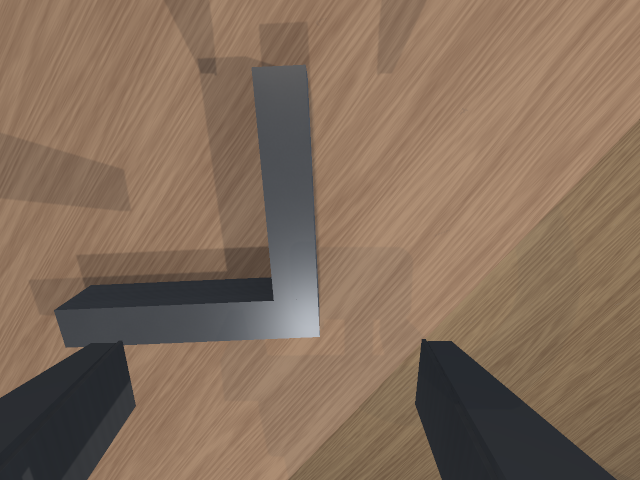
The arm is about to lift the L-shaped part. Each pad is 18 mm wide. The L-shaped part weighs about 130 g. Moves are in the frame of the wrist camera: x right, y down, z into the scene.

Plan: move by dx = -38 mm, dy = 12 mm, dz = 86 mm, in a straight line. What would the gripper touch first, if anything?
Nothing

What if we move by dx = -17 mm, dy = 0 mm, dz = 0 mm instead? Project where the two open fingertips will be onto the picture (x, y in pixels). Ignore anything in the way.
(54, 373) and (343, 372)

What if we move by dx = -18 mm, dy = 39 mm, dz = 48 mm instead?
(154, 428) and (332, 427)

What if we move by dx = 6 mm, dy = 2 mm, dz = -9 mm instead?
(132, 400) and (459, 398)

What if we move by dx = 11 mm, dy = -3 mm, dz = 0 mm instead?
(180, 361) and (468, 360)

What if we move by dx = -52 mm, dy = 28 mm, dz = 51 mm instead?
(66, 396) and (240, 395)
